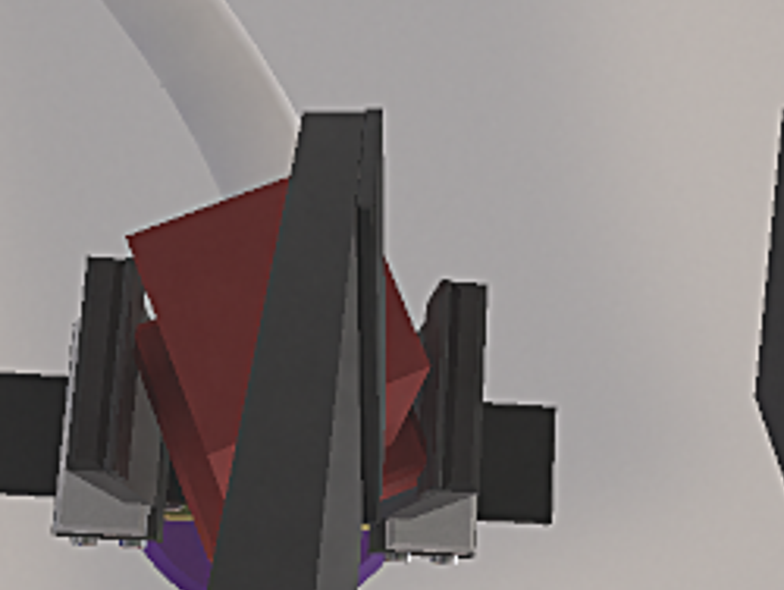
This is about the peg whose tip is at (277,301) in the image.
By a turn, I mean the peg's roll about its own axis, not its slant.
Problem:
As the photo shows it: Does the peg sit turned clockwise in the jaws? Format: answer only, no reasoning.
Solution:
No
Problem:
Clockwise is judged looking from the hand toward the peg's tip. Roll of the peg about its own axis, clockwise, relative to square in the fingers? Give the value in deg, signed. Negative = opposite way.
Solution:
25
